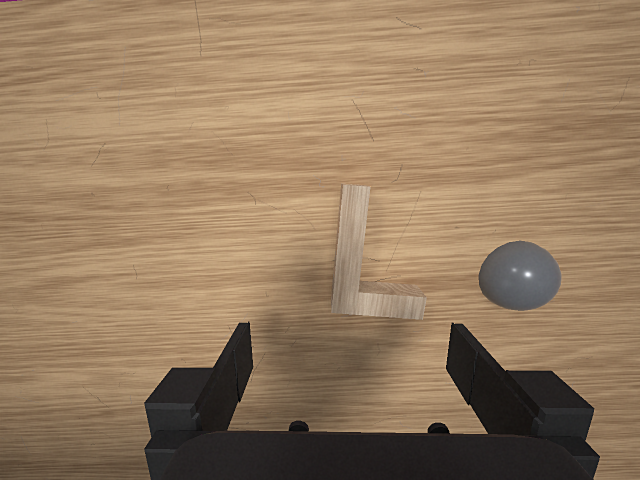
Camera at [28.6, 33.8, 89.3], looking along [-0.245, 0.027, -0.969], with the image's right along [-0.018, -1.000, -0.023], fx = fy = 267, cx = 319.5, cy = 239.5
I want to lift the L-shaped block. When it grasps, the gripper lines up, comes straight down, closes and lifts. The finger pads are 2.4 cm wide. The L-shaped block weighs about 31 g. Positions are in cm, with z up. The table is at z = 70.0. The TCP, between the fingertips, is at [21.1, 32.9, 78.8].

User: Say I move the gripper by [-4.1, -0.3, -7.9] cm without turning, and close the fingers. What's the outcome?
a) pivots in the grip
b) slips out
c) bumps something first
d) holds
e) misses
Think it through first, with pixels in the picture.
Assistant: Open fingertips: [287, 327] and [401, 328]
Their height above the table: 0.9 cm
Way in: clear.
Between the pads: nothing. They close 0.4 cm to the side of it.
Answer: e

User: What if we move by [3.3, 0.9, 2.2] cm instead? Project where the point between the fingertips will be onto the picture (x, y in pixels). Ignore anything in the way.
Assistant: [327, 302]

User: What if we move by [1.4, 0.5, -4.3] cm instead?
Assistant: [334, 279]

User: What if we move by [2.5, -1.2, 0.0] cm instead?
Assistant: [377, 292]

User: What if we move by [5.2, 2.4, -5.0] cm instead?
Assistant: [302, 213]
